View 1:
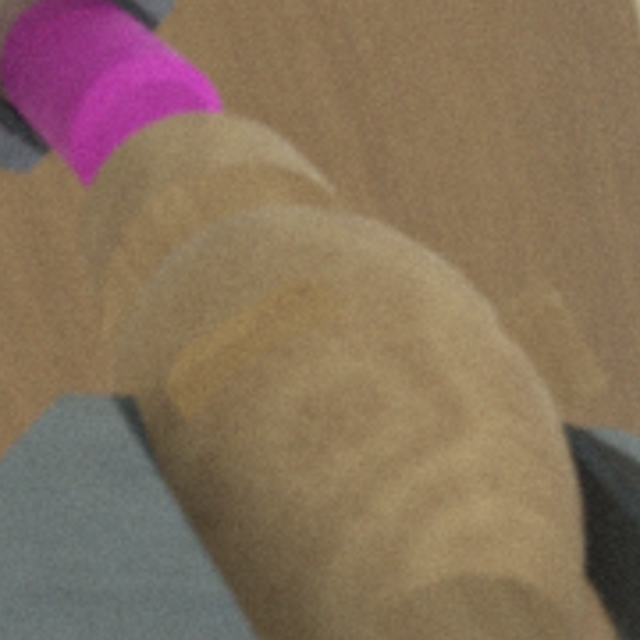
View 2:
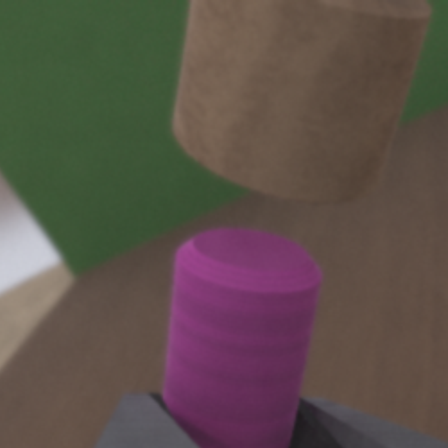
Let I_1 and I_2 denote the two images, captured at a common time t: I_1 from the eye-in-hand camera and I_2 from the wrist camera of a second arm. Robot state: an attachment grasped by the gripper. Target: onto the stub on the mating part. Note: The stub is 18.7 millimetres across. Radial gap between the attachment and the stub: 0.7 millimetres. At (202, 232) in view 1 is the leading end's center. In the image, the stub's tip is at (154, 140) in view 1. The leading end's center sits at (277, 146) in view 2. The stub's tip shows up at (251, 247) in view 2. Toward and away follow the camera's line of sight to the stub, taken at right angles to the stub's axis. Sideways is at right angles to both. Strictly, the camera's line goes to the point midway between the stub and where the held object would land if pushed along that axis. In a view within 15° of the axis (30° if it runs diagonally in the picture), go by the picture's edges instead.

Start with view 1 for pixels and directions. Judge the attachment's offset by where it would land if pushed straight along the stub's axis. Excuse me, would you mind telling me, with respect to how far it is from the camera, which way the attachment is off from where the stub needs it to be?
Too far from the camera
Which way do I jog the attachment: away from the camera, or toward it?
toward
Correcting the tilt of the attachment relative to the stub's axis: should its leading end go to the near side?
Yes
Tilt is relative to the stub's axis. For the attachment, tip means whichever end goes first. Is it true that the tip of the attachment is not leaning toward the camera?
Yes
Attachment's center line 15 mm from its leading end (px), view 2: (302, 37)
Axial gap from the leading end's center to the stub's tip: 11.9 mm
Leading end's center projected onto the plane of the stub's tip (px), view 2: (267, 235)
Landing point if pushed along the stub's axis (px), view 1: (161, 190)
